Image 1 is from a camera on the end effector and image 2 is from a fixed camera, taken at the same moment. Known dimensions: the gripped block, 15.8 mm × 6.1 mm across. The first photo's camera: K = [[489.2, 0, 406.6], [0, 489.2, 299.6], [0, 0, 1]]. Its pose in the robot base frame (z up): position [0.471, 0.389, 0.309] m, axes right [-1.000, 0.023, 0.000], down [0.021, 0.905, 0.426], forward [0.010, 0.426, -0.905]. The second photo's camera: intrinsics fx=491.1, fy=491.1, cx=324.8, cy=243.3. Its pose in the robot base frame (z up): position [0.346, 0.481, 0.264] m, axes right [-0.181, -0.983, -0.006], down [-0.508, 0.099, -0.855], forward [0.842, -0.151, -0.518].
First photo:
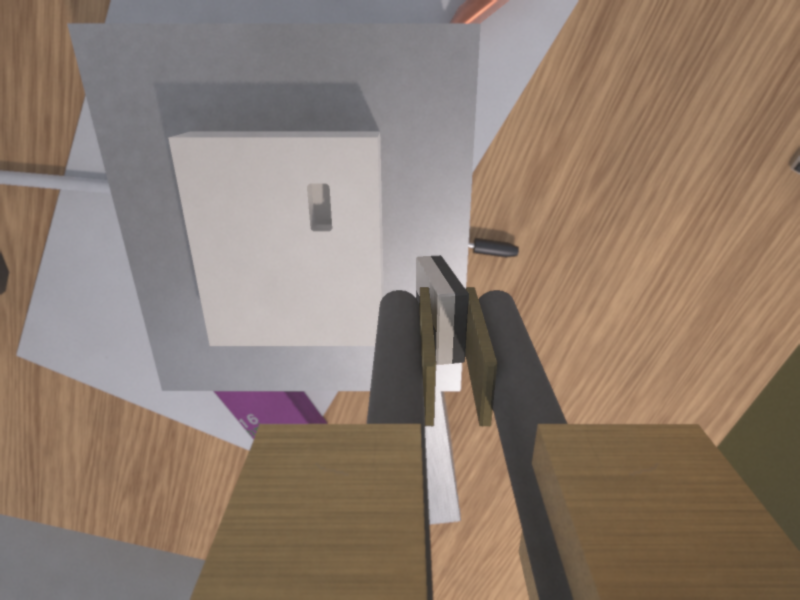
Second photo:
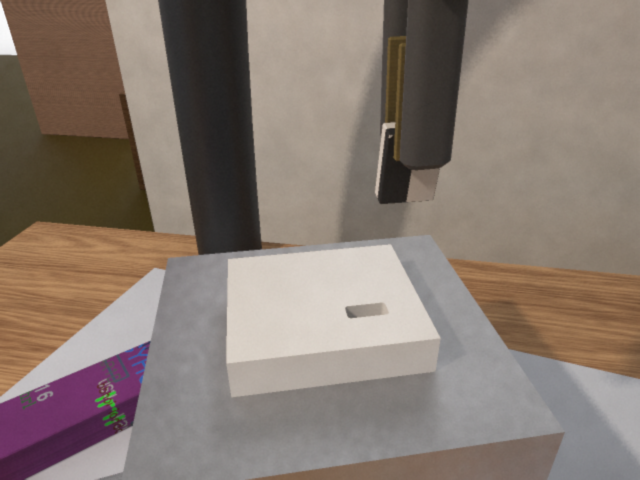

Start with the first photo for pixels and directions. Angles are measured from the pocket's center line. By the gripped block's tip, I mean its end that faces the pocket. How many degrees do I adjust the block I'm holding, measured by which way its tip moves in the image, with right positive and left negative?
10°
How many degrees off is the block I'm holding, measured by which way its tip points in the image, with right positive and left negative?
-10°
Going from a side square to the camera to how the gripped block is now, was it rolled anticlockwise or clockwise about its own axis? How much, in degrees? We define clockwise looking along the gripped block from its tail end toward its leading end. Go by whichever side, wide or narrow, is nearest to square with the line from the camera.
27 deg clockwise
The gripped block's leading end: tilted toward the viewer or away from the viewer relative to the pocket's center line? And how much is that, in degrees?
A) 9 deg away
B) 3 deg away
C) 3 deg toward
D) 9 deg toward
B
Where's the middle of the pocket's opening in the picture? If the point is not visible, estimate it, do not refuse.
(319, 208)
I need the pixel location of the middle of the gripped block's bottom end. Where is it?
(428, 286)
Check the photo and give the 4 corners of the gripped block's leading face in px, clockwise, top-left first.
(417, 257), (440, 256), (438, 314), (416, 316)
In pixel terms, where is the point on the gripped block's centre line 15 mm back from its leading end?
(443, 314)
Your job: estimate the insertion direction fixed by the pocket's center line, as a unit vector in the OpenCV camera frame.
[0.00, -0.43, 0.90]
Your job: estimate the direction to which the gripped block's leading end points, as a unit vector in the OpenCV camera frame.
[-0.18, -0.41, 0.89]
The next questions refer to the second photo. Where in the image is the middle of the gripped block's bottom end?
(403, 196)
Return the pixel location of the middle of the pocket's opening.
(366, 310)
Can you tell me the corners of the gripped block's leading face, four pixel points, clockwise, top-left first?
(376, 193), (426, 189), (431, 200), (380, 204)
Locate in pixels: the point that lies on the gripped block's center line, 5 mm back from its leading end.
(406, 182)
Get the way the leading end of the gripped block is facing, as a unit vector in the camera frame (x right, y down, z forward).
[-0.03, 0.75, 0.66]
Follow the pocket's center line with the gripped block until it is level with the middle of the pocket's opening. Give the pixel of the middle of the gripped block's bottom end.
(388, 374)
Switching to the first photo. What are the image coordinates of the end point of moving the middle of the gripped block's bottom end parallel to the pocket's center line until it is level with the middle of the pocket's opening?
(420, 209)
